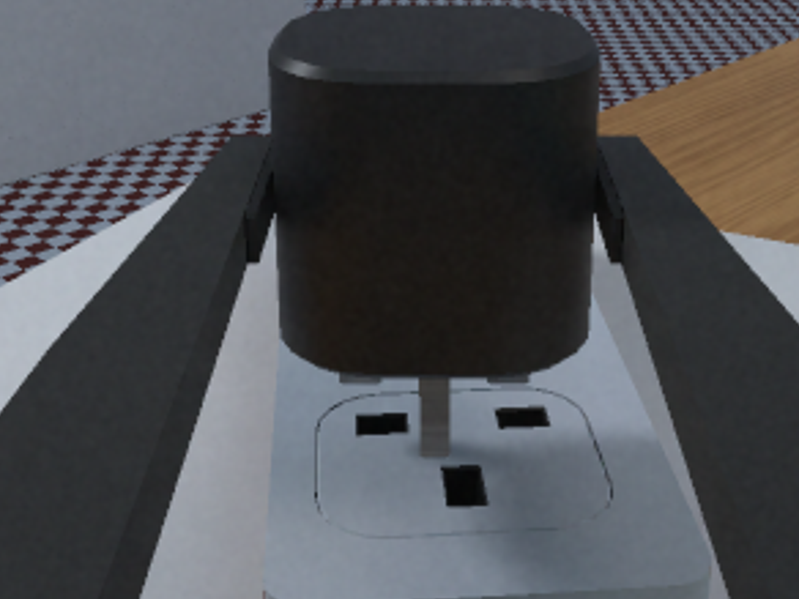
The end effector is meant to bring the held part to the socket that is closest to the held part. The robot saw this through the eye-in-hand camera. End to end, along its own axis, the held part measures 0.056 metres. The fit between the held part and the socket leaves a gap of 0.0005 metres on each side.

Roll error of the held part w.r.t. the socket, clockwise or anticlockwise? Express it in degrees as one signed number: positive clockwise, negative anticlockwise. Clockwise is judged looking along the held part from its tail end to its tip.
4.9
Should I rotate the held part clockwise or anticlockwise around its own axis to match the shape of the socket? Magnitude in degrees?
4.9° anticlockwise
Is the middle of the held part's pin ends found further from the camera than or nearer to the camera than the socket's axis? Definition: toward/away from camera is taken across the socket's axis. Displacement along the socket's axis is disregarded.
Nearer
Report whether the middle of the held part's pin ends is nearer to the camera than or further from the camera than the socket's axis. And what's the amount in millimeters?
4.7 mm nearer
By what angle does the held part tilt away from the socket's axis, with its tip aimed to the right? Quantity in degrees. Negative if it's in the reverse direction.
0.0
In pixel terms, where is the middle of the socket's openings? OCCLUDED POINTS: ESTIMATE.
[458, 455]
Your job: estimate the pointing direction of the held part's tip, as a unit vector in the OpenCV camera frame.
[0.00, 0.95, 0.31]
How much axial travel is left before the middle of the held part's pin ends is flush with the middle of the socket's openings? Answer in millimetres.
10.1 mm
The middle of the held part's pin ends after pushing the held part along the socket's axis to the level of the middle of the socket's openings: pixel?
[434, 473]
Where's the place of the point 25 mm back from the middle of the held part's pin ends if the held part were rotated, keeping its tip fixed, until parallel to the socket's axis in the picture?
[434, 253]
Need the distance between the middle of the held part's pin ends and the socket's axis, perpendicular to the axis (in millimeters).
5.9
